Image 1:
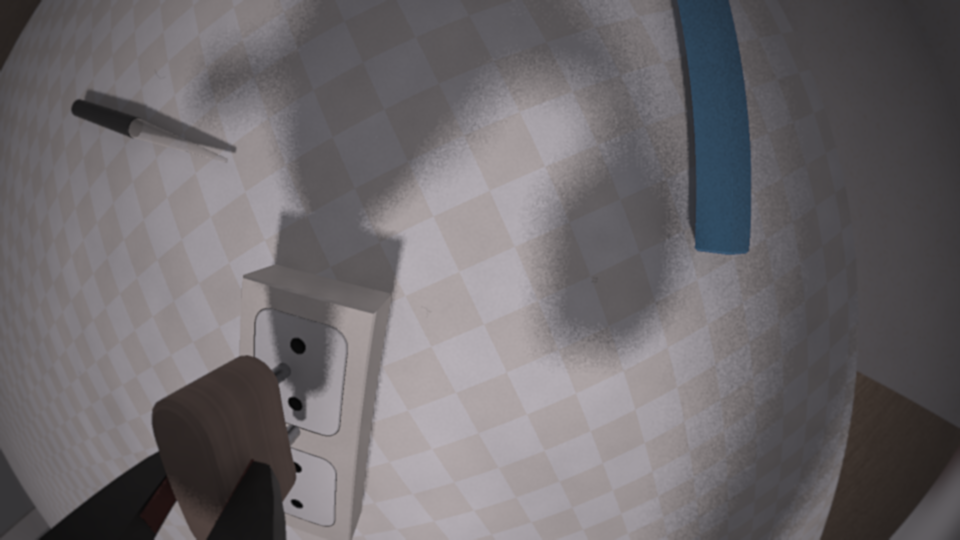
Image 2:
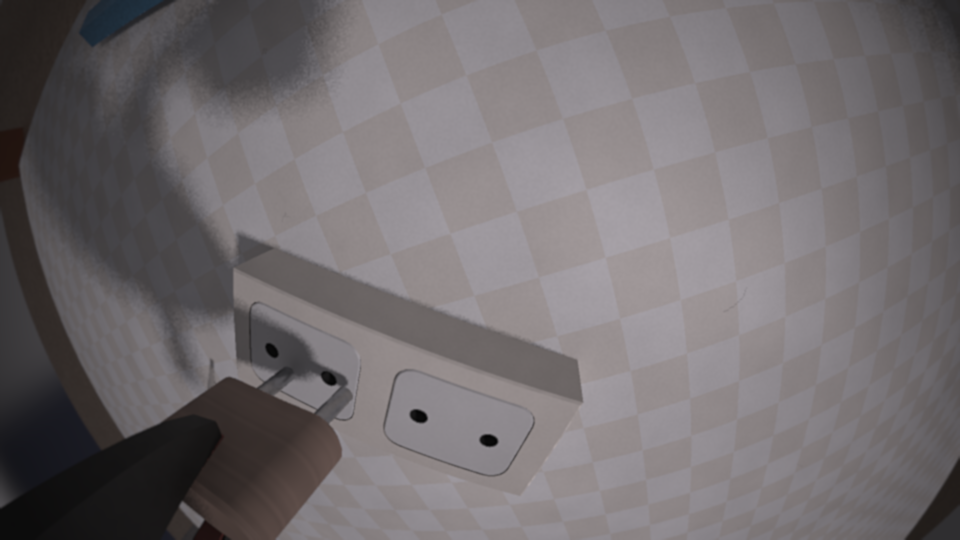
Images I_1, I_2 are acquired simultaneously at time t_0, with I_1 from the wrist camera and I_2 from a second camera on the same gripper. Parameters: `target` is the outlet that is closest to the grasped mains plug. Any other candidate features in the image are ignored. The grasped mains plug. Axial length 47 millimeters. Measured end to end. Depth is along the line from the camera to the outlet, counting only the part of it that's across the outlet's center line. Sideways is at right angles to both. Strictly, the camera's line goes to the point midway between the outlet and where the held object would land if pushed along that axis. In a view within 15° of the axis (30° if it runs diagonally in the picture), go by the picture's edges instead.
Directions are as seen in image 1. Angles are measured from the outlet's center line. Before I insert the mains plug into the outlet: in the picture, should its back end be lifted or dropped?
Dropped
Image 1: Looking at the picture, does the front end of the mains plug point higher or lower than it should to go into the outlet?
lower
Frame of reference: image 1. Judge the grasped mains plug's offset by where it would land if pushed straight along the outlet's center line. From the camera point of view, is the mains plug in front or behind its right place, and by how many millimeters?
Behind, 6.5 mm
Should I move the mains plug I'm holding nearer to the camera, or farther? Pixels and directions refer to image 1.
I should move it nearer.
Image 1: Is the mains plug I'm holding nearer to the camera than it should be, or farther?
It's farther than it should be.
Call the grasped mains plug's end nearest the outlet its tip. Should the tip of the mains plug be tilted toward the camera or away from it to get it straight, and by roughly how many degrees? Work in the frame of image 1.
Toward the camera, 5°
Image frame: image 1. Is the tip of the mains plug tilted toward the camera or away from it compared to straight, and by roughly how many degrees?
Away from the camera, 5°
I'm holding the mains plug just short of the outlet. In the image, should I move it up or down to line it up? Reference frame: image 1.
up
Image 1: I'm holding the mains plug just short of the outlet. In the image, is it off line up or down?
down
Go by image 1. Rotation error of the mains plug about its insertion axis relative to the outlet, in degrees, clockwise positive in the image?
-13
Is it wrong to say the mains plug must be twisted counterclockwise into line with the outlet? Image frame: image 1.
Yes
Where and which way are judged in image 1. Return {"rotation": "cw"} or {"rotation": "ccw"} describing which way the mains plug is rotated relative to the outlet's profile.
{"rotation": "ccw"}
